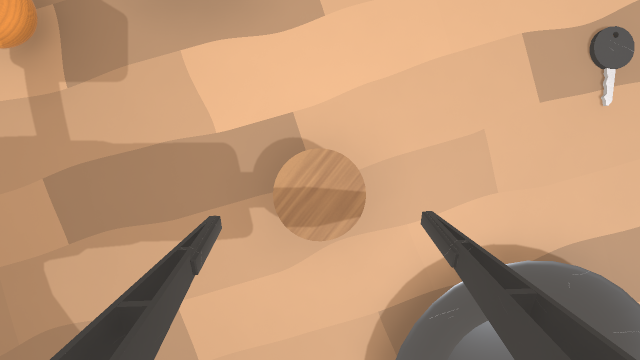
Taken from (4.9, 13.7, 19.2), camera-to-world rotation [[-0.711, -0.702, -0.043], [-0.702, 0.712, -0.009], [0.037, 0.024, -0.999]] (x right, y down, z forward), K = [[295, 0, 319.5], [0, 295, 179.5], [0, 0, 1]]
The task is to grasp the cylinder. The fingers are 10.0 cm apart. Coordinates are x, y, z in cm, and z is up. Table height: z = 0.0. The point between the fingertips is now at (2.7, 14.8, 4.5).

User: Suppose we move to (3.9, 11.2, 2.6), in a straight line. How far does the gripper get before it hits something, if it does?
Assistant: All the way

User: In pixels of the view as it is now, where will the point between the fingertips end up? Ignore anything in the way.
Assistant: (350, 153)
